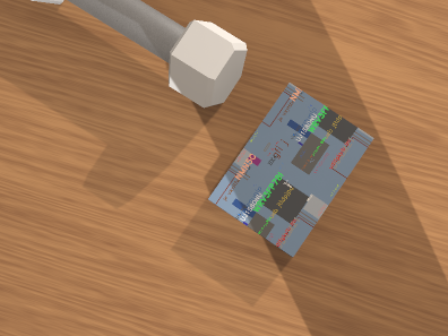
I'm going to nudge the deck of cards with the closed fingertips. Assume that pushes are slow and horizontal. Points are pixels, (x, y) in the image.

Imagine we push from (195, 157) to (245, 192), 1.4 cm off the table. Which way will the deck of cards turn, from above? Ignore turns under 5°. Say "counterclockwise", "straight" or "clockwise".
counterclockwise
